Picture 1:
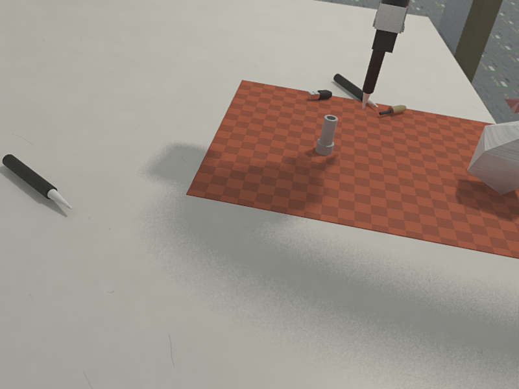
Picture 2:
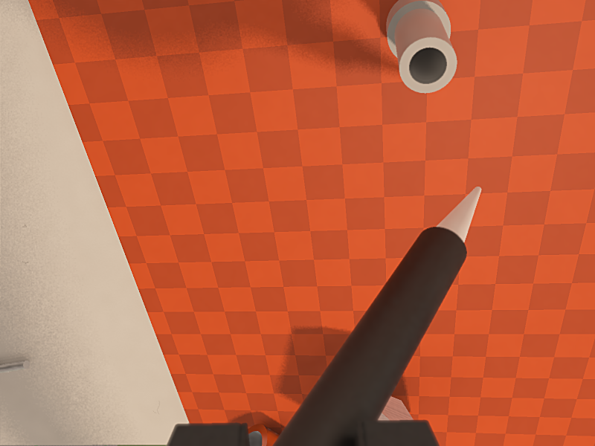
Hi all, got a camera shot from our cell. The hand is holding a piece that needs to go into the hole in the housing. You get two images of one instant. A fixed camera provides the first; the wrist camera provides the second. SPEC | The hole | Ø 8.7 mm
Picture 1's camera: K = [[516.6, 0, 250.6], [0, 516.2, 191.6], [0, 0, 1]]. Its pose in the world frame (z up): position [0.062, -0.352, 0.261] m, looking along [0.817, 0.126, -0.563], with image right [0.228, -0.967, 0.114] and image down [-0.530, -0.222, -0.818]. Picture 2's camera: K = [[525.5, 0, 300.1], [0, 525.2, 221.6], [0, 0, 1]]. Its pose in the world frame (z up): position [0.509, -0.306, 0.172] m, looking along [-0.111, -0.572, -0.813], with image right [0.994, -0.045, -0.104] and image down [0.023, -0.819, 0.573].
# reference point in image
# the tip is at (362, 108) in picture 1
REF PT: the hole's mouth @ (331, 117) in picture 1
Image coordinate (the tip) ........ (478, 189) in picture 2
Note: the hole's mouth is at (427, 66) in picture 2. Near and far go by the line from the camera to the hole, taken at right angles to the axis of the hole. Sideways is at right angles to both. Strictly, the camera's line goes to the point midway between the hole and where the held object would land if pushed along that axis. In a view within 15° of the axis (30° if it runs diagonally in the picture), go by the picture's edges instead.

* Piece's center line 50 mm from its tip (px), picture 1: (373, 72)
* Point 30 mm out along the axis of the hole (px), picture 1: (337, 89)
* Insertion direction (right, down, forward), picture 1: [-0.11, 0.82, 0.56]
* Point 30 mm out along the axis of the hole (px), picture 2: (442, 118)
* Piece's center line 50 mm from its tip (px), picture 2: (399, 316)
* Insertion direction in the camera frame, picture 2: [0.10, -0.57, 0.81]
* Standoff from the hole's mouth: 9.7 mm
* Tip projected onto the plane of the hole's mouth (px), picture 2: (471, 169)
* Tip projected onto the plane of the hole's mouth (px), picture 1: (360, 117)
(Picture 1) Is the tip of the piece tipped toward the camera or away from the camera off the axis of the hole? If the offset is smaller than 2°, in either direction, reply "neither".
Away
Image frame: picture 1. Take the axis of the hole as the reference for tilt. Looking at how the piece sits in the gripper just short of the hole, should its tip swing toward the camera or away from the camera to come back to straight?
Its tip should swing 25° toward the camera.
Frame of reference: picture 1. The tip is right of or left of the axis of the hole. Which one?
Right
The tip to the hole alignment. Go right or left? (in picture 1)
Left
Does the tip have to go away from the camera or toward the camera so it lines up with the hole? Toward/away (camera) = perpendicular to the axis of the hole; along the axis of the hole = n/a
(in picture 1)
Toward
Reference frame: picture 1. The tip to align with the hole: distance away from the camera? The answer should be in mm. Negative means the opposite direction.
-14.4
